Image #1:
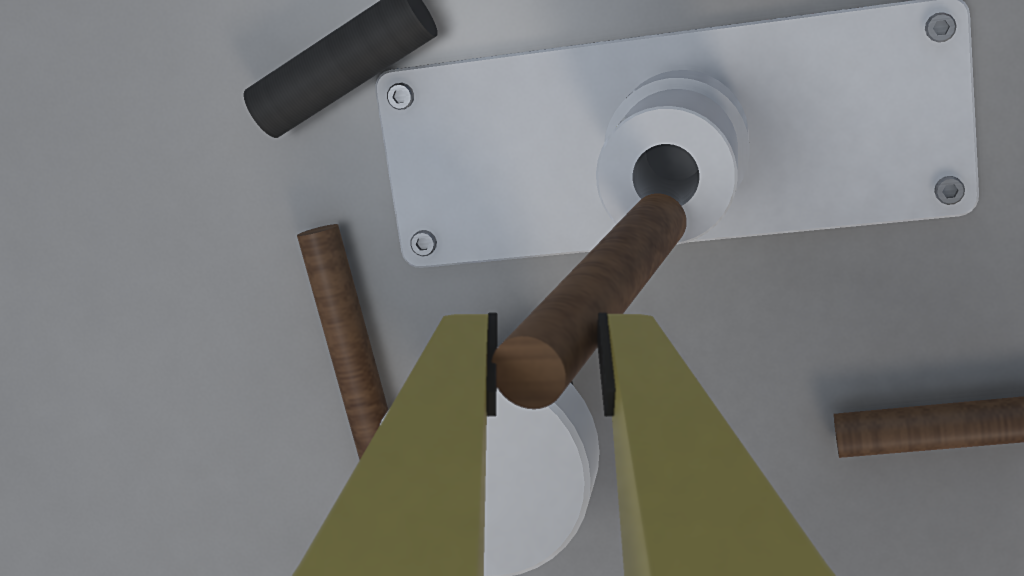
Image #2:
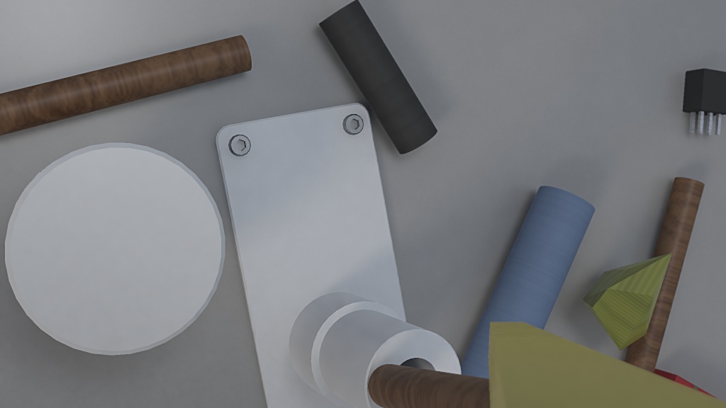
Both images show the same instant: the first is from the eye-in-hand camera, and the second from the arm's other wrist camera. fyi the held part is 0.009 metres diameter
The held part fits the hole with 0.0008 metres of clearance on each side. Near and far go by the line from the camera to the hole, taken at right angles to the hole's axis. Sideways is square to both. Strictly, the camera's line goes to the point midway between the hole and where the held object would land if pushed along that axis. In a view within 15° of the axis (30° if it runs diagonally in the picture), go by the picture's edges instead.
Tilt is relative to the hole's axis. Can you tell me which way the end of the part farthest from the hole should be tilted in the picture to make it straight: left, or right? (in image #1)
Right
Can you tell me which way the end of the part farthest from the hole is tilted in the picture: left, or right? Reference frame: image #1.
Left
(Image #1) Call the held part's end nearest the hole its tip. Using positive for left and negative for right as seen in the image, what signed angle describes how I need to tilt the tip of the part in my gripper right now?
10°
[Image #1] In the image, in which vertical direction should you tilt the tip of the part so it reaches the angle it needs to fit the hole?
Down
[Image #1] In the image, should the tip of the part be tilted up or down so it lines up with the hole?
down
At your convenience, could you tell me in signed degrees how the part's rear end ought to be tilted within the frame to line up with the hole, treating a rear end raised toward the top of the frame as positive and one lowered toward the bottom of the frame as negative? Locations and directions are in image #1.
+5°
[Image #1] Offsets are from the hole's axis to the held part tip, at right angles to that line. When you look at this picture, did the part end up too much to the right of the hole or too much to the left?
left
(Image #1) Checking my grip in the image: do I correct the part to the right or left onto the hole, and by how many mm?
Right, 1 mm
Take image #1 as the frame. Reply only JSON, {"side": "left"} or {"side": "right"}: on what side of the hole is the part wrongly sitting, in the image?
{"side": "left"}
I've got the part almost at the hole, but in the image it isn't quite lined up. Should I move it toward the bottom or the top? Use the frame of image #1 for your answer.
top
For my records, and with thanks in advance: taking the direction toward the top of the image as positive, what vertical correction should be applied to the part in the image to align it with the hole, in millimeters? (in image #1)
+7 mm
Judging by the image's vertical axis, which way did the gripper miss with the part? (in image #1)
Down
